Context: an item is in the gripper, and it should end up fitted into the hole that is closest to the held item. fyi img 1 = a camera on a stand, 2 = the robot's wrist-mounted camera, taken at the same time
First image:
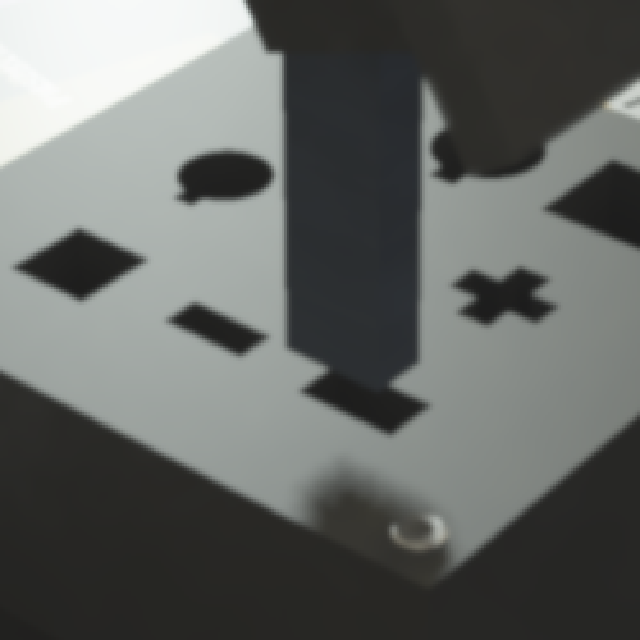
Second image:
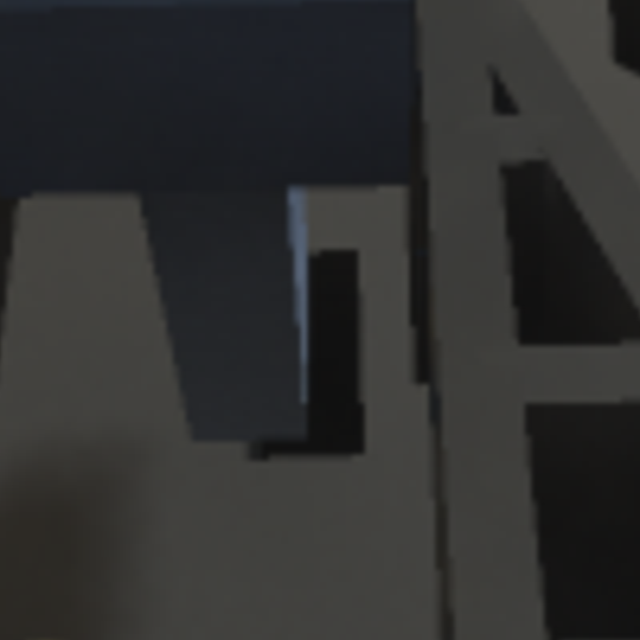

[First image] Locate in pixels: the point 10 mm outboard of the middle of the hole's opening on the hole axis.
[364, 326]
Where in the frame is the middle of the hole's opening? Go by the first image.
[364, 398]
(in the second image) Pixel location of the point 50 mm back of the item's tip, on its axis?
[212, 56]
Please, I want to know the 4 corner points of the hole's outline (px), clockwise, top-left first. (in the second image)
[245, 253], [358, 249], [364, 455], [247, 459]
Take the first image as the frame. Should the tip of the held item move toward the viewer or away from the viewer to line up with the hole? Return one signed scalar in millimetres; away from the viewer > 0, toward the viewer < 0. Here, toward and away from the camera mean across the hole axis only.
3.1
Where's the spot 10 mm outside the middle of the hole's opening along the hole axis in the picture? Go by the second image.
[300, 310]
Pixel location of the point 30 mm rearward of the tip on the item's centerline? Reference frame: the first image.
[352, 129]
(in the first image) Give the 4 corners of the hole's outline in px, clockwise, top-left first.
[297, 391], [339, 361], [432, 405], [390, 436]
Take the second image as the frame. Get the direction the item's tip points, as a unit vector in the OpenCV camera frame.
[-0.02, 0.49, 0.87]
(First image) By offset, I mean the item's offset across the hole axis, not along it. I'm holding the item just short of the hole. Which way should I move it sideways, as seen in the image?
Right.
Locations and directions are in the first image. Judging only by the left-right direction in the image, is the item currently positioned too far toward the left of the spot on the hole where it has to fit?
Yes
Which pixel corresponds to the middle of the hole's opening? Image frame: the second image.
[304, 353]
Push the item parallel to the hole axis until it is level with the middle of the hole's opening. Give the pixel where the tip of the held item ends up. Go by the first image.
[352, 414]
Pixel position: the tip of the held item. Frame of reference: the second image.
[249, 335]
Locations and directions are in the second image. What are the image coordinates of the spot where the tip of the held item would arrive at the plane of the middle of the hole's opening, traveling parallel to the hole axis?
[254, 368]
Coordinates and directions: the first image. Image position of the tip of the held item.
[352, 358]
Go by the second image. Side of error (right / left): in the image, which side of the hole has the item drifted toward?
Left
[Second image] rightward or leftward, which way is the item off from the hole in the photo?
leftward
